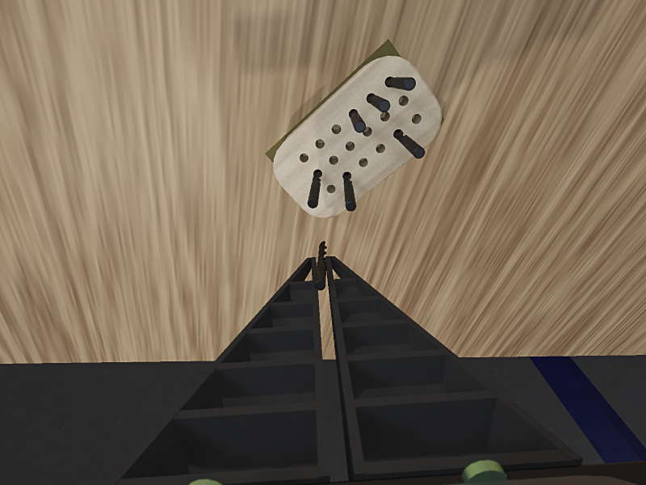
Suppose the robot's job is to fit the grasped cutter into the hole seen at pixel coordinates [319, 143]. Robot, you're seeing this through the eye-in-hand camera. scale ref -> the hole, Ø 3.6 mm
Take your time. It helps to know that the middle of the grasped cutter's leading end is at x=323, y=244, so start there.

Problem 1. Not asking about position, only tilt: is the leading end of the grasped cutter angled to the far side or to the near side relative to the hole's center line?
far side
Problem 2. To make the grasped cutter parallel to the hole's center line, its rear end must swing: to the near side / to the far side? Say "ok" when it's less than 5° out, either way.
far side
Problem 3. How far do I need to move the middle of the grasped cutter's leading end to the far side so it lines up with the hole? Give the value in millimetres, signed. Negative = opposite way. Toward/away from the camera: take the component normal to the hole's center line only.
-41
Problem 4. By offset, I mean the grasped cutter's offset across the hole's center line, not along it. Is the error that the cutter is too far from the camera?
Yes
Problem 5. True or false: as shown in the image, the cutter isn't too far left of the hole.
True
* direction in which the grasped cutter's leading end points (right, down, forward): [0.03, -0.23, 0.97]
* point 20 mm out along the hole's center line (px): x=317, y=154
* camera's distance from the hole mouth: 14.1 cm
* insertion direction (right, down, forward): [0.04, -0.42, 0.91]
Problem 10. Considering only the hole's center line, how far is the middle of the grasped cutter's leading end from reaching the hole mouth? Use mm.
Unclear when looking along the axis: probably 0 to 15 mm. A side view would help.
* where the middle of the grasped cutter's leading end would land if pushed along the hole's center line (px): x=323, y=241
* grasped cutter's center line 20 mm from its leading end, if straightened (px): x=321, y=267
